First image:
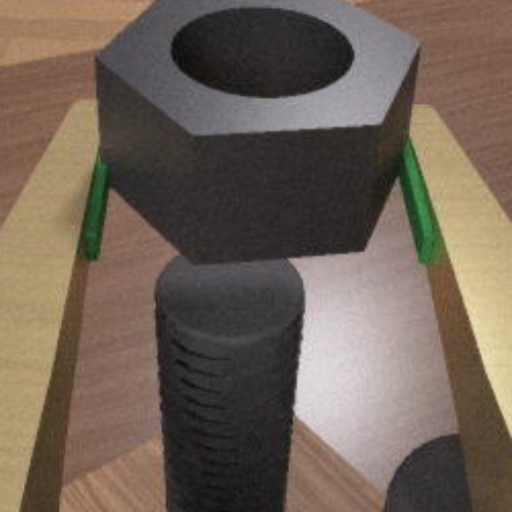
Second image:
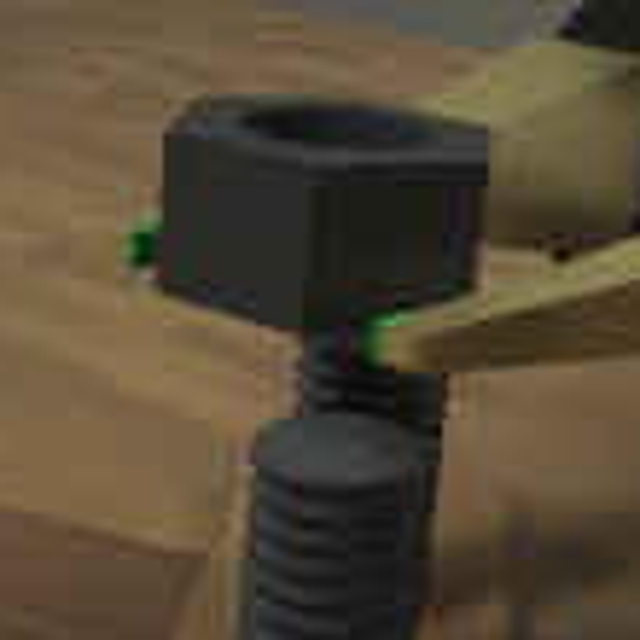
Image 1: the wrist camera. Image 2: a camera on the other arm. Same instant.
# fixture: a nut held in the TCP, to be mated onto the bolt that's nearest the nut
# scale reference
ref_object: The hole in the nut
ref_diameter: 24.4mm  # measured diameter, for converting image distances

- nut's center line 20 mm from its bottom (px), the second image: (335, 131)

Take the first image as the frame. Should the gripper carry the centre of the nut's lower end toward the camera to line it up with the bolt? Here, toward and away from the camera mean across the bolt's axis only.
yes
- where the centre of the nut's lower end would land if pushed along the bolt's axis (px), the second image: (309, 438)

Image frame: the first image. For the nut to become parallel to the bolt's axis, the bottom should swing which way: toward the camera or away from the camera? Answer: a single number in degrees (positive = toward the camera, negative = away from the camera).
0
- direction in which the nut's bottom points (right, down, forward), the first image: [-0.04, 0.88, 0.48]
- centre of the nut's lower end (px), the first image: (256, 172)
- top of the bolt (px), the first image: (230, 285)
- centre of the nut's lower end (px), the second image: (322, 286)
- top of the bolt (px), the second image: (341, 442)
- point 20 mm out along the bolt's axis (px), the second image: (354, 293)
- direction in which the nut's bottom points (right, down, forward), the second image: [-0.08, 0.96, 0.26]
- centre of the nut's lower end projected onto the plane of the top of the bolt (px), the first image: (252, 275)
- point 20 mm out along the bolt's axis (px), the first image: (233, 184)
